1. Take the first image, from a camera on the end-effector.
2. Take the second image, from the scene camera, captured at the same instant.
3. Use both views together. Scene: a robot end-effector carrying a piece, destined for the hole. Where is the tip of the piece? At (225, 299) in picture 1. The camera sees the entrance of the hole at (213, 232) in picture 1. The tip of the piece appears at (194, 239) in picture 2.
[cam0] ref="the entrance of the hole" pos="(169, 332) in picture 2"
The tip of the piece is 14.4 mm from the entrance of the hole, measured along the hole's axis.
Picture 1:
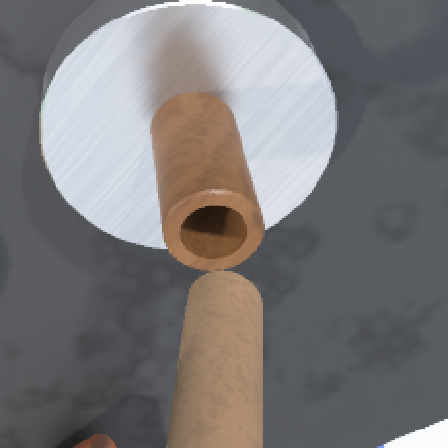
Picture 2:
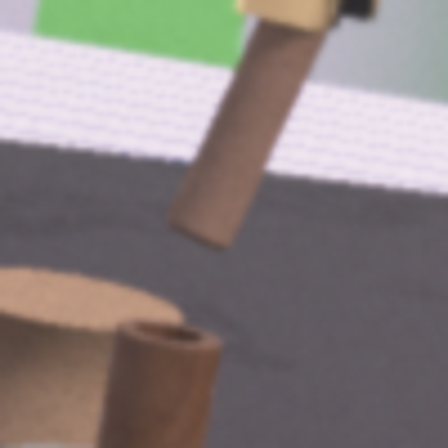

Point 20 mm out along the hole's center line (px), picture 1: (235, 339)
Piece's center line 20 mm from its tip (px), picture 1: (217, 402)
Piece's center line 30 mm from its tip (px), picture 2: (280, 54)
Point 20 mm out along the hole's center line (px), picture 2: (191, 201)
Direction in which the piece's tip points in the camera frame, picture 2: [-0.41, 0.91, 0.08]
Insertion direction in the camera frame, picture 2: [-0.14, 0.97, 0.18]
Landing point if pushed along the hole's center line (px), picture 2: (178, 334)
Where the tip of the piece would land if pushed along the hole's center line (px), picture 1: (211, 225)
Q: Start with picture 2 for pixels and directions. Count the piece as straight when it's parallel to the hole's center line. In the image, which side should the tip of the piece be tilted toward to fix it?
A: Right
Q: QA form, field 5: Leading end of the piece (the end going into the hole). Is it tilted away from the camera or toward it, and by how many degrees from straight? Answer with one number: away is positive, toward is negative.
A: -8°
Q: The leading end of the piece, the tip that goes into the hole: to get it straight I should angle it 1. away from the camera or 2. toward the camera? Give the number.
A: 1
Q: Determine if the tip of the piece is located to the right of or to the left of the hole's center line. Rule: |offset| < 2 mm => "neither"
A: neither
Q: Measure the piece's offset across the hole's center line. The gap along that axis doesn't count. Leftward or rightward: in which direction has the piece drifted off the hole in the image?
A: Rightward
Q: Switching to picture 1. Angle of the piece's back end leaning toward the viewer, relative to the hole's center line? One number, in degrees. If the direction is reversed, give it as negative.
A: 14
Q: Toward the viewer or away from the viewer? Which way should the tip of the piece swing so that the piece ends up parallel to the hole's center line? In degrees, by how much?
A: Toward, 14°
